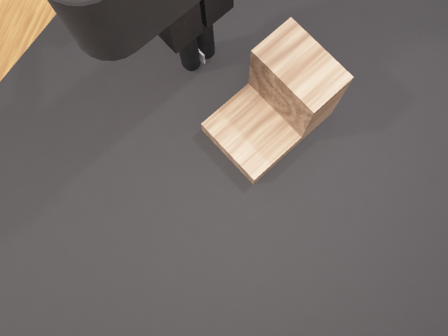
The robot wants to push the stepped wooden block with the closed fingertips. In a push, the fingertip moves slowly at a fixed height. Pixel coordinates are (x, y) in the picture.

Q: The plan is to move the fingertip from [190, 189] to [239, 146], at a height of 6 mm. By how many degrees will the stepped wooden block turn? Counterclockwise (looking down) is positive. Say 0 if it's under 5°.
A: 0
